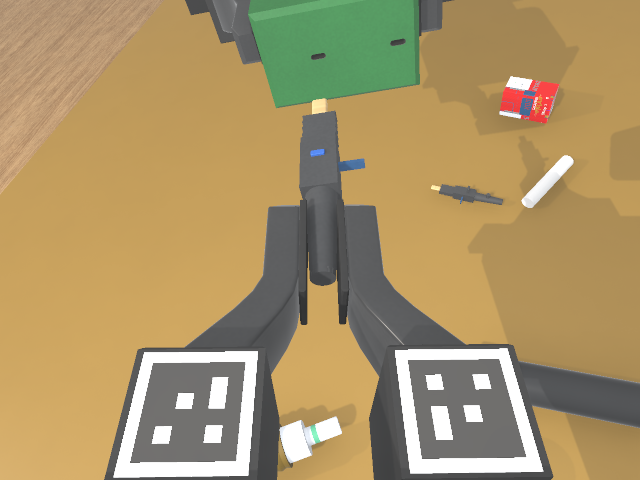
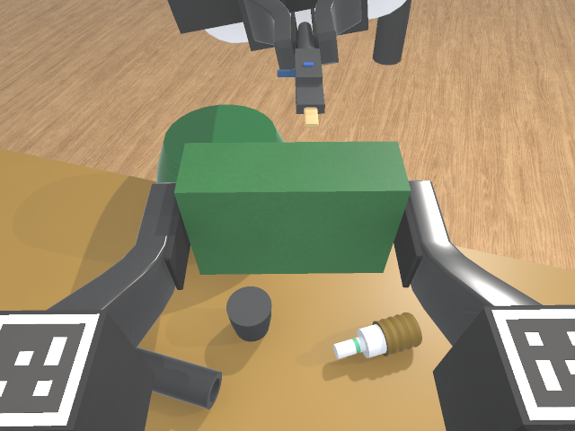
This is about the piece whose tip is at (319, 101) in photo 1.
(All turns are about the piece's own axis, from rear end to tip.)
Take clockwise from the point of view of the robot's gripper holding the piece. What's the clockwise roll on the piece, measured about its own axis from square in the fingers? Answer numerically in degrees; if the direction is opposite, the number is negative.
-10
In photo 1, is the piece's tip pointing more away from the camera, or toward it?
Away
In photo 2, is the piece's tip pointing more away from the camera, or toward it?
Toward
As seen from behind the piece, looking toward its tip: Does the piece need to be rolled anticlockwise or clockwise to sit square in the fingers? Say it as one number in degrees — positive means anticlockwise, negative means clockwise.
-10
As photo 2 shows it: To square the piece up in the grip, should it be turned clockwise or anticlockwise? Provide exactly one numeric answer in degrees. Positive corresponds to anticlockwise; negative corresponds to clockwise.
+10
